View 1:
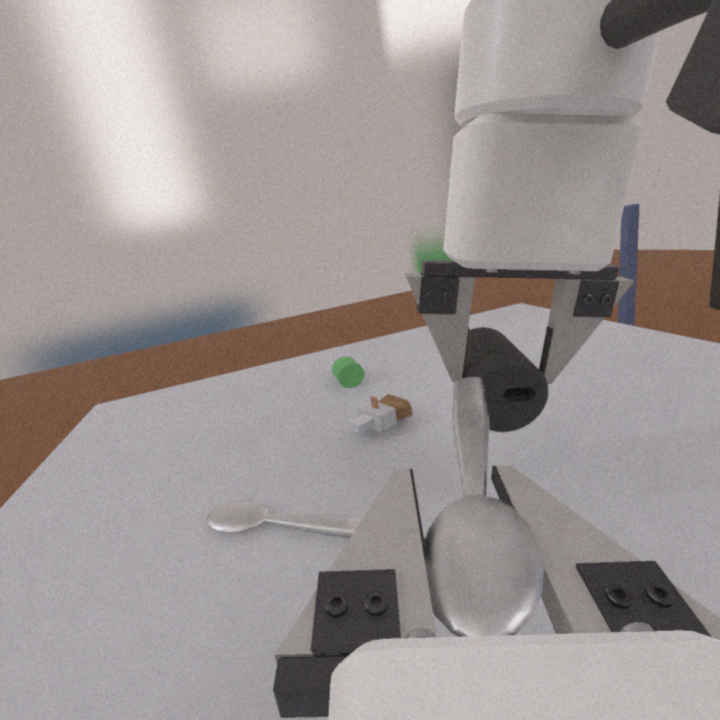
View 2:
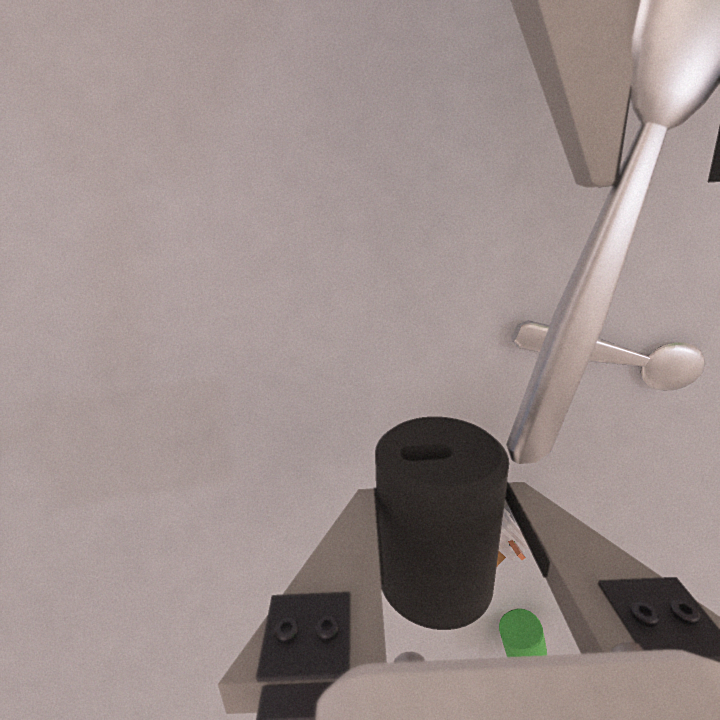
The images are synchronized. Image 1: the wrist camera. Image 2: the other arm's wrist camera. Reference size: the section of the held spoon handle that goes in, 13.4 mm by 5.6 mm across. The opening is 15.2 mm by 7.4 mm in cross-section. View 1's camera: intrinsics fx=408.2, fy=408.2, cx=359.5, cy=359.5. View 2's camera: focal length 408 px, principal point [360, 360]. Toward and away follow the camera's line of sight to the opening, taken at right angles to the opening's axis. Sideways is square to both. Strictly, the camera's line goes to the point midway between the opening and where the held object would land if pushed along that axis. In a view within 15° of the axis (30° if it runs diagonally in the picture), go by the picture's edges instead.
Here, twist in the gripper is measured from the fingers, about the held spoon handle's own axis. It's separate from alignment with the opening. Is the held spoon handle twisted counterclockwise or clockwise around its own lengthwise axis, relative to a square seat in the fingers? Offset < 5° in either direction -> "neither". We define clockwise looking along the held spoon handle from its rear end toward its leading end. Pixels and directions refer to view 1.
Counterclockwise
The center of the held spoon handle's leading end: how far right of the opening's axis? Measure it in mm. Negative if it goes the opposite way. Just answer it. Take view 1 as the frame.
-15.6
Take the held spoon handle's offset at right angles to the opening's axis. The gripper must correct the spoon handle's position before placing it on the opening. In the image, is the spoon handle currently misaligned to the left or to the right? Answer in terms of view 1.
To the left
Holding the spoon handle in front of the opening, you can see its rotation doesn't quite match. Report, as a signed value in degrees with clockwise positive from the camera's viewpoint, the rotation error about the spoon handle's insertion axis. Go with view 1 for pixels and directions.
-14 degrees
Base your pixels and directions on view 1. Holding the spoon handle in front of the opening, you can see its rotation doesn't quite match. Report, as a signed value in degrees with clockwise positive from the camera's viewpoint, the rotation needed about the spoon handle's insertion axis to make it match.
+14 degrees
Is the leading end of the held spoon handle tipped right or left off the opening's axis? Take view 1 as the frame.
Right
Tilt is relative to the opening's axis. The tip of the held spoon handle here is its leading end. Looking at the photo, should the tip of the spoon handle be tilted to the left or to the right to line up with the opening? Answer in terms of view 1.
To the left.
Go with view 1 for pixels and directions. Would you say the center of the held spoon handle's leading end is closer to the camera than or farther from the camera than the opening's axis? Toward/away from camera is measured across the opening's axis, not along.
Closer
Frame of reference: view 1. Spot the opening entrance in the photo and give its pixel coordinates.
[519, 394]
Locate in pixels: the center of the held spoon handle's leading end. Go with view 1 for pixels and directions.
[468, 380]
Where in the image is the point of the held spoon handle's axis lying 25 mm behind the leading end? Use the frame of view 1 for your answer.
[469, 406]
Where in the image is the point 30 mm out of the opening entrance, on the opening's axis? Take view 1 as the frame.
[546, 428]
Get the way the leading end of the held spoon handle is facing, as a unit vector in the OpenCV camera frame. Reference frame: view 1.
[0.22, -0.36, 0.91]
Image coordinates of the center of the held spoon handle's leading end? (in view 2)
[524, 459]
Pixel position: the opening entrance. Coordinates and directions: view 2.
[425, 452]
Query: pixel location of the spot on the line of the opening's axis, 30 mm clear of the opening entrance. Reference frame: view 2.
[428, 356]
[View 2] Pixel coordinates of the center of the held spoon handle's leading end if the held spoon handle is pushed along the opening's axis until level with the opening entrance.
[523, 464]
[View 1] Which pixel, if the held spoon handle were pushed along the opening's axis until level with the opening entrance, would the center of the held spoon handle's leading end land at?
[467, 379]
